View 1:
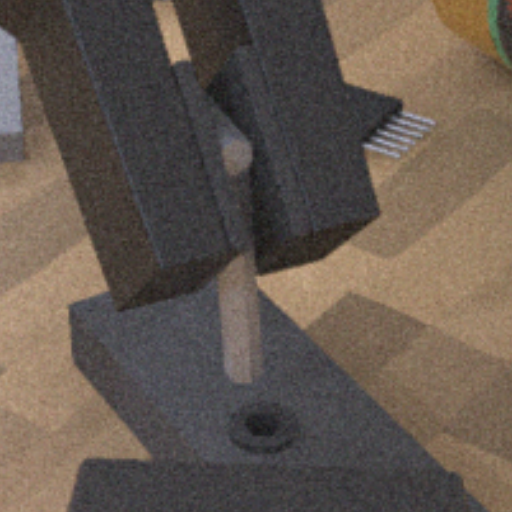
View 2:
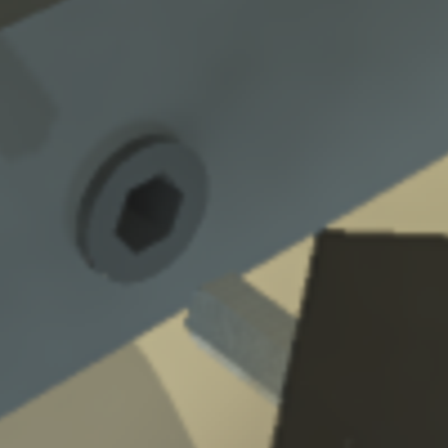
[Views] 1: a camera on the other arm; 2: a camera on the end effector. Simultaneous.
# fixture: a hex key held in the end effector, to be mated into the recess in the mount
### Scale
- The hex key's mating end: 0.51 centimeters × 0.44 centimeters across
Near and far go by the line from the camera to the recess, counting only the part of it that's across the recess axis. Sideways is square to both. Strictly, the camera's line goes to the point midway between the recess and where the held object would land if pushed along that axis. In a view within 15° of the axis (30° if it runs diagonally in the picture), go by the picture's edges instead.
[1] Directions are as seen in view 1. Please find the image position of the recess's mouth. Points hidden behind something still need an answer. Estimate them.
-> (263,424)
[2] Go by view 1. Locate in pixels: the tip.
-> (244,373)
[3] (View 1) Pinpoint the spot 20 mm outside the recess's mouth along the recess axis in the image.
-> (262,306)
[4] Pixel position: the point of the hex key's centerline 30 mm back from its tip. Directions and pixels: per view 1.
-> (230,189)
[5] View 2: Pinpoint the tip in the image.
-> (212,306)
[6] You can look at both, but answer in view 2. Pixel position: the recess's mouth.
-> (149,213)
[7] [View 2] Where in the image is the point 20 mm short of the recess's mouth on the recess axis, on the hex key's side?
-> (362,353)
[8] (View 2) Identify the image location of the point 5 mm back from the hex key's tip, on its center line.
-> (265,346)
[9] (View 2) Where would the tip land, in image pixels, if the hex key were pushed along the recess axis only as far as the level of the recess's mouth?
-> (129,250)
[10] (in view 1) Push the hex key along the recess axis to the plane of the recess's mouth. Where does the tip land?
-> (244,421)
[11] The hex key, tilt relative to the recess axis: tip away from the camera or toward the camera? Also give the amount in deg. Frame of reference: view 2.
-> toward, 2 deg
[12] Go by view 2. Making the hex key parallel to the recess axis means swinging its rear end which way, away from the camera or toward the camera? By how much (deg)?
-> toward, 2 deg
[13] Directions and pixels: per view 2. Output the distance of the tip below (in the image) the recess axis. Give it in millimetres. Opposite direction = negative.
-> 2.6
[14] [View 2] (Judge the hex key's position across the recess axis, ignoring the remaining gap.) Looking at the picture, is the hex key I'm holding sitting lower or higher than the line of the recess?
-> lower
